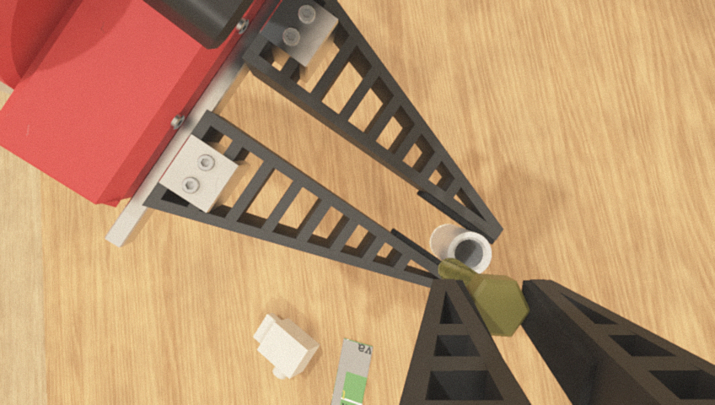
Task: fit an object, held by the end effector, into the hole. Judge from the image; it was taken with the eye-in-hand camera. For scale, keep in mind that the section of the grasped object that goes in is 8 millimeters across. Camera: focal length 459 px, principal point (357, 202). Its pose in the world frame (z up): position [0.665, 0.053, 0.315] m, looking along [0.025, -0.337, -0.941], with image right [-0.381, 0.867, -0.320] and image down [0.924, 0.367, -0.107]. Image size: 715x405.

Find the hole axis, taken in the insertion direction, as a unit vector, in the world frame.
[0.00, -0.37, -0.93]

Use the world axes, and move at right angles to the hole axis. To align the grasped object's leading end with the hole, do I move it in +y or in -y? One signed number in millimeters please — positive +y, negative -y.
4.7

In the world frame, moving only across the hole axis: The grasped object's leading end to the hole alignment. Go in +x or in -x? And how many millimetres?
-x, 6.7 mm

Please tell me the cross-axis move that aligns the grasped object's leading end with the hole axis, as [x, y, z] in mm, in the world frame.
[-6.7, 4.7, -1.9]

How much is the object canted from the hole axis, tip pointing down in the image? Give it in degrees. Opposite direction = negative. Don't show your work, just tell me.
0

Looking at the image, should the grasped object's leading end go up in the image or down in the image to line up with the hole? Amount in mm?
Up, 4.3 mm

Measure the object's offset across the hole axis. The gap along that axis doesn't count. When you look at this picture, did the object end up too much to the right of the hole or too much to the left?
left

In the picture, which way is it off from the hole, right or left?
left

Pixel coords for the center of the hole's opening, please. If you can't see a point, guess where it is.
(469, 254)

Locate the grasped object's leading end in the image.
(450, 269)

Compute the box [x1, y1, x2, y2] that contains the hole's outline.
[455, 239, 484, 268]

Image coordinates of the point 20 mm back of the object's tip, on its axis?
(466, 282)

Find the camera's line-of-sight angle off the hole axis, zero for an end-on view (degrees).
17 deg

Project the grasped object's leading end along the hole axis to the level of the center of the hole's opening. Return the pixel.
(447, 267)

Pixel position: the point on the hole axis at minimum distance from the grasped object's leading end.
(472, 255)

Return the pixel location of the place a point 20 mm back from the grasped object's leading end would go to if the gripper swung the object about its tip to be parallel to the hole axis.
(466, 282)
